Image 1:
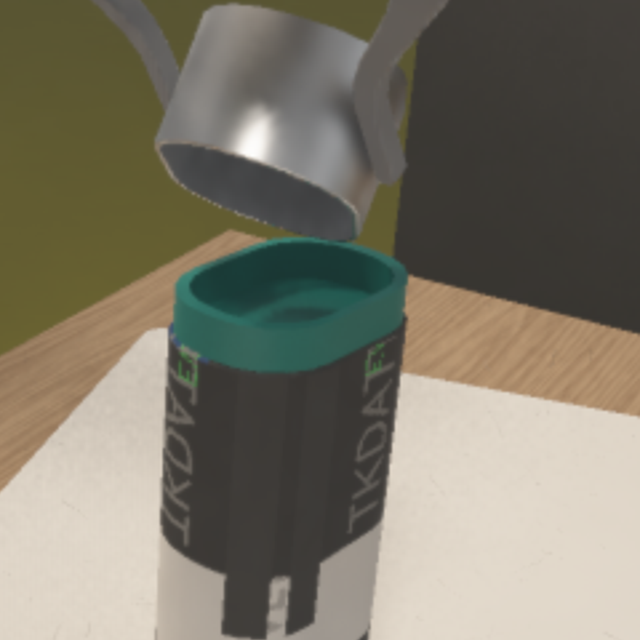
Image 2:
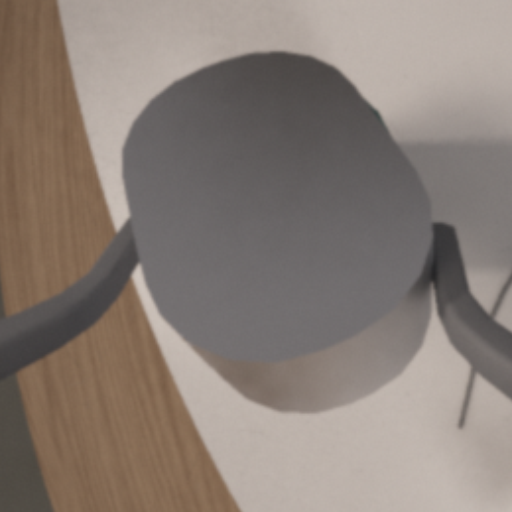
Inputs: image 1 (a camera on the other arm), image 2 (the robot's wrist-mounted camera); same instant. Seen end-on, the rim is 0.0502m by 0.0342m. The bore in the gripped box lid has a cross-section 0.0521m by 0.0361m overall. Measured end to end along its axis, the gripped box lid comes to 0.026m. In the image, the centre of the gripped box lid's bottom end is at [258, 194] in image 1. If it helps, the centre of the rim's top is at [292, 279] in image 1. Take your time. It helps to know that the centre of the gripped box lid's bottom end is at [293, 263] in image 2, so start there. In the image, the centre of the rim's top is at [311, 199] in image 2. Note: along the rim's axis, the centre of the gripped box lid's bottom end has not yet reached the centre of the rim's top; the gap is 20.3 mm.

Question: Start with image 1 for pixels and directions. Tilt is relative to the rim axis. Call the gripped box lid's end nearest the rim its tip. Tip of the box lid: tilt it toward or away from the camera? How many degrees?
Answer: Away, 31°
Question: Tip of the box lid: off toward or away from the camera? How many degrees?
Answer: Toward, 31°
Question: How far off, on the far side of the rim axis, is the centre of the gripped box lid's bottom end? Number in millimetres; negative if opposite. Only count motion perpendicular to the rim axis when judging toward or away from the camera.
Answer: -9
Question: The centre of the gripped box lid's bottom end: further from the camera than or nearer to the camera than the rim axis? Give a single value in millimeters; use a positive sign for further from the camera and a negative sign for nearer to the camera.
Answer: -9
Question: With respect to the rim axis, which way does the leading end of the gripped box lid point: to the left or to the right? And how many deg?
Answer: Left, 16°
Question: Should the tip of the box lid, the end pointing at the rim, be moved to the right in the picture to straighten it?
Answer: Yes
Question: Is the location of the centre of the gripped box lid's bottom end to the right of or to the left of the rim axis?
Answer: Left
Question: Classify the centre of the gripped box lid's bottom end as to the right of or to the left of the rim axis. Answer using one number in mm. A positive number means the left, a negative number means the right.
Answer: +8
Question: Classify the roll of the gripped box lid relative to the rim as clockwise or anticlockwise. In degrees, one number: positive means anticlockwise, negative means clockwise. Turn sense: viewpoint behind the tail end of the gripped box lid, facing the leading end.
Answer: +28
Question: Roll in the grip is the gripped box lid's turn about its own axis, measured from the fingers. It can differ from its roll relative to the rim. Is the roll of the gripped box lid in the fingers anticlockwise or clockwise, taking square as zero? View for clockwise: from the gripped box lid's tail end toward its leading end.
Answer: Anticlockwise
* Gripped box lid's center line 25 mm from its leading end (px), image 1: [304, 70]
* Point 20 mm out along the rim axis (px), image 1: [300, 183]
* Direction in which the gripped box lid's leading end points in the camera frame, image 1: [-0.36, 0.93, -0.07]
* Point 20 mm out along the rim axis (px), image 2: [298, 196]
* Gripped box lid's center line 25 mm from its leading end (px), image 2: [259, 177]
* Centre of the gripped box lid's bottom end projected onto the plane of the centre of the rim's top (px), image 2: [307, 254]
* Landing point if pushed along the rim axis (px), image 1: [250, 294]
